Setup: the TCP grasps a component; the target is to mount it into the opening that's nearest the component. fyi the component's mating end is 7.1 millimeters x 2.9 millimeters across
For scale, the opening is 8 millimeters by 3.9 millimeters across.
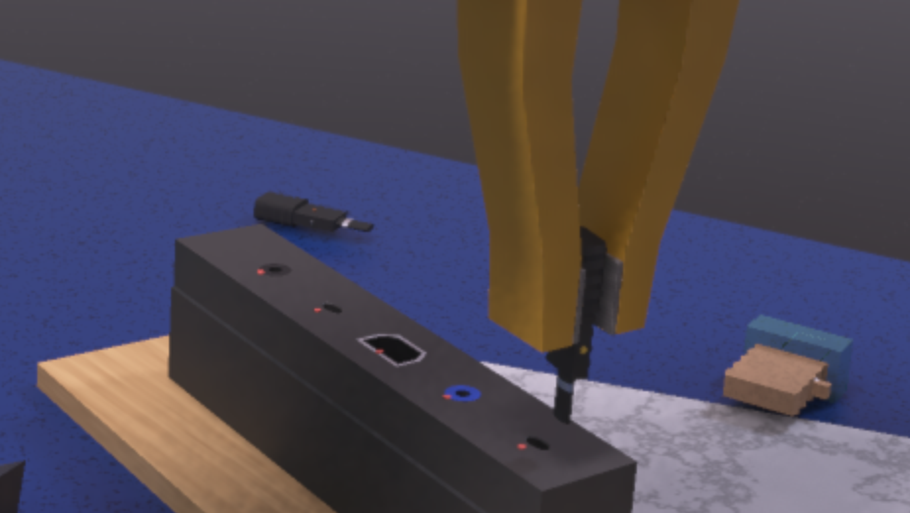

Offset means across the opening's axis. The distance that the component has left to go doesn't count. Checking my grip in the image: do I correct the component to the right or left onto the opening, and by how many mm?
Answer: Left, 5.5 mm
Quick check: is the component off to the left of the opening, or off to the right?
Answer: It's off to the right.
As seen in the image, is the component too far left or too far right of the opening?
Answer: Too far right
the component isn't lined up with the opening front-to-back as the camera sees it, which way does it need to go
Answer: back, away from the camera
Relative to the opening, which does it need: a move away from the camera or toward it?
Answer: away
